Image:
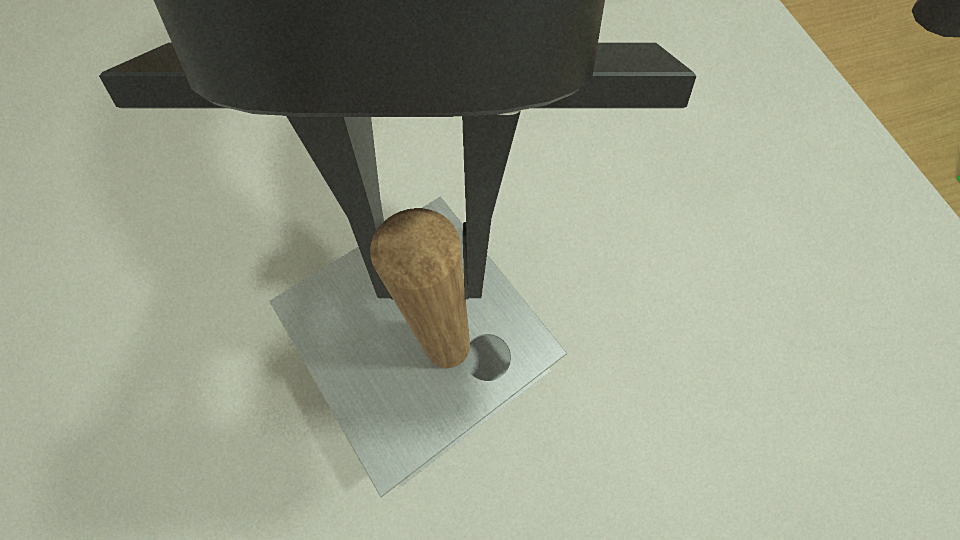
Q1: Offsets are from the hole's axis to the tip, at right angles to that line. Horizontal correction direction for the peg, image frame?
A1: right
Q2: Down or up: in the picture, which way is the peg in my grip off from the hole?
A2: up
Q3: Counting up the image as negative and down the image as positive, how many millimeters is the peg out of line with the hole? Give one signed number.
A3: -4.5 mm
